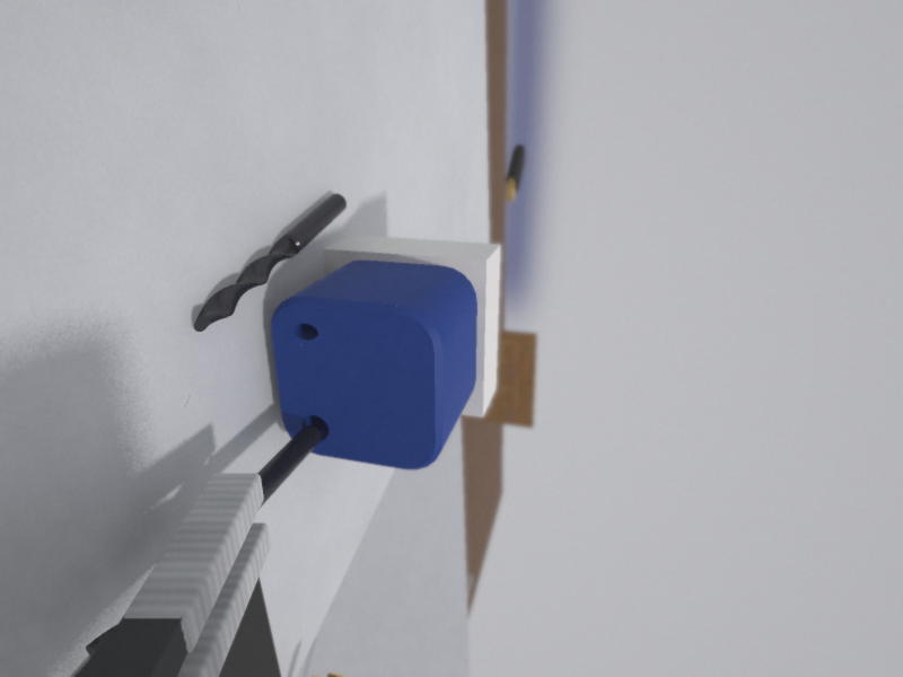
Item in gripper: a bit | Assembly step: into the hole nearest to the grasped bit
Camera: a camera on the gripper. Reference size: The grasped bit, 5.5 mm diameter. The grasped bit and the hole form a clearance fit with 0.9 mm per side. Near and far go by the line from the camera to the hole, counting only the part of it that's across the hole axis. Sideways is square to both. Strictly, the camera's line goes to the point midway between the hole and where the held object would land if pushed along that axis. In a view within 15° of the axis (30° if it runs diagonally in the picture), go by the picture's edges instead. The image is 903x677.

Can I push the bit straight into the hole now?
Yes. It's lined up and straight, so slide it straight in.
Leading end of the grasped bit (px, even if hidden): (312, 433)
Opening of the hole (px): (315, 428)
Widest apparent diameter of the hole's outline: 30 px
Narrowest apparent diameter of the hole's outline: 23 px
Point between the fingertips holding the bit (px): (243, 511)
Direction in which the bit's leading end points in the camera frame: [0.27, -0.37, 0.89]
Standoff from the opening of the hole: 2 mm
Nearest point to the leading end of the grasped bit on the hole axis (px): (312, 431)
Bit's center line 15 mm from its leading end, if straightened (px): (279, 468)
